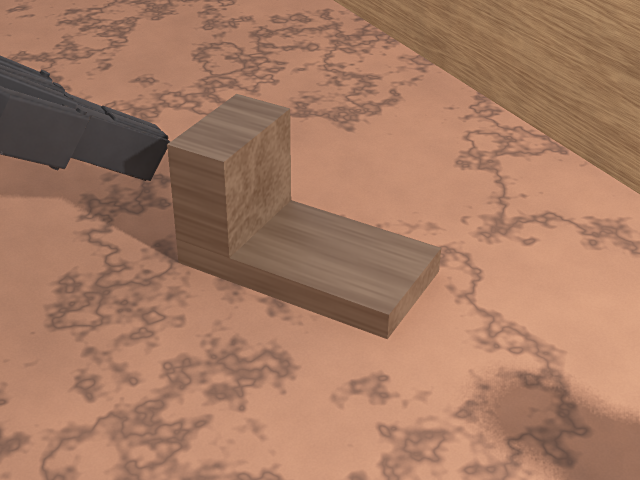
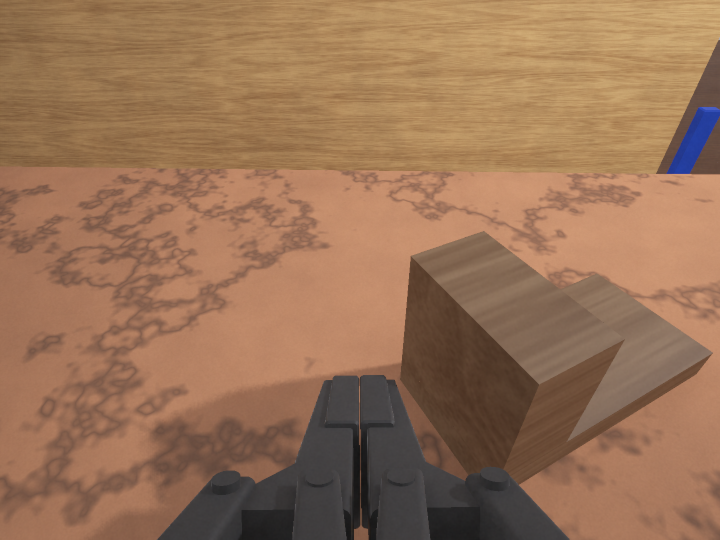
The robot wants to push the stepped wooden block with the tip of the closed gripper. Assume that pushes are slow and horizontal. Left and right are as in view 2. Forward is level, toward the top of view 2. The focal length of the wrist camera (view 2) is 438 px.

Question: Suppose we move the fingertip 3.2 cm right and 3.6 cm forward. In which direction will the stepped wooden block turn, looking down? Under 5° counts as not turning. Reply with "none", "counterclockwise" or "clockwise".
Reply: clockwise

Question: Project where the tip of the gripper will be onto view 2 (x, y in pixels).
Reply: (449, 324)

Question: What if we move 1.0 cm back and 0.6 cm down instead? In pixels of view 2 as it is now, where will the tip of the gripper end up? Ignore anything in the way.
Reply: (359, 460)

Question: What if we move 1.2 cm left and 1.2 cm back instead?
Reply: (314, 456)

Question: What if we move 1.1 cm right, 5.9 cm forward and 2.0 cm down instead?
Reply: (386, 318)

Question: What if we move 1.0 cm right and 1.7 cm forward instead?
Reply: (390, 368)

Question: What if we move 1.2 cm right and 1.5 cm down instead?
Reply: (397, 442)

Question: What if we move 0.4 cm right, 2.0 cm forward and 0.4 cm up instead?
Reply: (371, 353)
